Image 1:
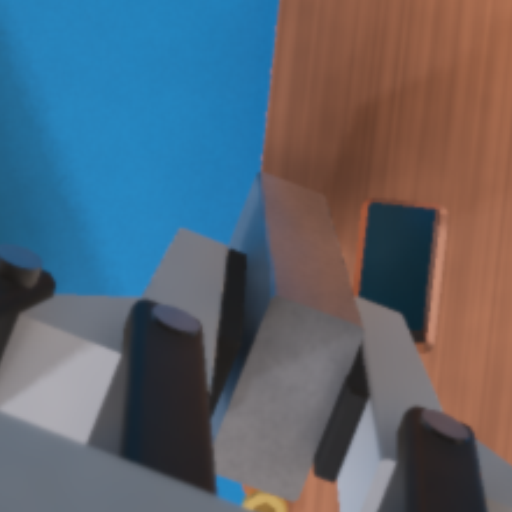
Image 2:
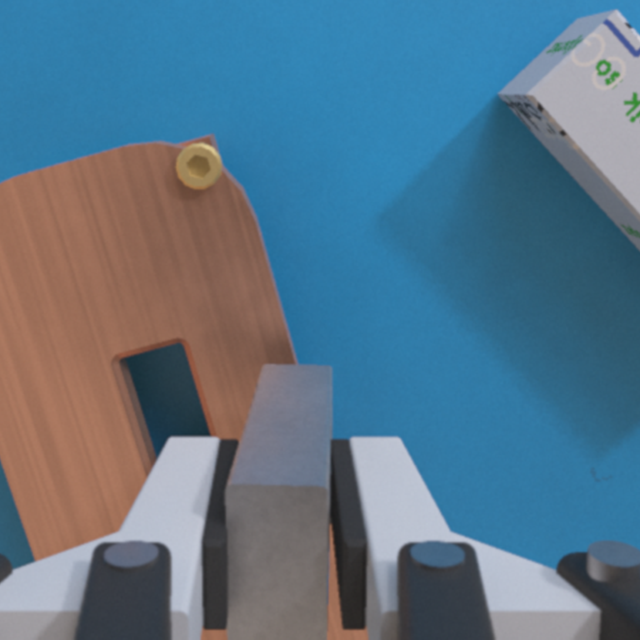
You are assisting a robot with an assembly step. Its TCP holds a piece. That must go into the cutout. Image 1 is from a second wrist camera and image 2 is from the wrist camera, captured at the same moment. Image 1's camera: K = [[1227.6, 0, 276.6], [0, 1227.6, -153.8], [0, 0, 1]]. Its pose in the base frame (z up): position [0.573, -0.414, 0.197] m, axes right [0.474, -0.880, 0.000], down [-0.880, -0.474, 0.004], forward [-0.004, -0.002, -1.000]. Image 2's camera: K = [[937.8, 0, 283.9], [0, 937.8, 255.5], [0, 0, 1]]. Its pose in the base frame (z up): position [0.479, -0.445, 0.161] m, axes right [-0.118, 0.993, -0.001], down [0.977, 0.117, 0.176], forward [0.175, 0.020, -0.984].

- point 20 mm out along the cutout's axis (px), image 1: (414, 333)
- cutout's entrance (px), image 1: (398, 275)
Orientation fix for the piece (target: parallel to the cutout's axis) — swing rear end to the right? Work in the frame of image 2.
yes
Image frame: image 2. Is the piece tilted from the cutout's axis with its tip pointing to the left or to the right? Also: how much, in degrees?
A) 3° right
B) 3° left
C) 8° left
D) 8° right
A
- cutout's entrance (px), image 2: (167, 410)
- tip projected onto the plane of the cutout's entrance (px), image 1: (267, 227)
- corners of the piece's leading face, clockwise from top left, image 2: (261, 364), (332, 365), (331, 492), (261, 490)
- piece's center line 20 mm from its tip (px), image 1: (274, 311)
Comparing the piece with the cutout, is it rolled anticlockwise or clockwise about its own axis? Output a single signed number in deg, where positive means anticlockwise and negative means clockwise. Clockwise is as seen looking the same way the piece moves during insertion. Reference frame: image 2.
-15
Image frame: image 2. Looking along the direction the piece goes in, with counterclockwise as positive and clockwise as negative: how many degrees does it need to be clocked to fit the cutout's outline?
15°
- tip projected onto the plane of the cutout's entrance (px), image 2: (295, 407)
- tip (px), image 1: (266, 249)
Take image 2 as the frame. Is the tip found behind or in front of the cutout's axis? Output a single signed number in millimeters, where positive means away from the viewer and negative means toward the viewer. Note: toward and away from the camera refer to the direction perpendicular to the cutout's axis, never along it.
-4
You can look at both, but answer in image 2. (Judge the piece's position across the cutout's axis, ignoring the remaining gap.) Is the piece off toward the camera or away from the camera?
toward the camera
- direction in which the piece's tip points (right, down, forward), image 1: [-0.05, -0.03, 1.00]
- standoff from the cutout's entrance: 9 mm
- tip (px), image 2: (296, 428)
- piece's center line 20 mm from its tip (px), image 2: (288, 487)
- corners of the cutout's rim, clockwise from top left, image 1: (369, 203), (442, 211), (427, 347), (354, 339)
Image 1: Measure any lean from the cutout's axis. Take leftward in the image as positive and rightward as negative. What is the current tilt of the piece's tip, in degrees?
3°
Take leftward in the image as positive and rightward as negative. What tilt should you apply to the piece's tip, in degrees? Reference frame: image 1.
-3°
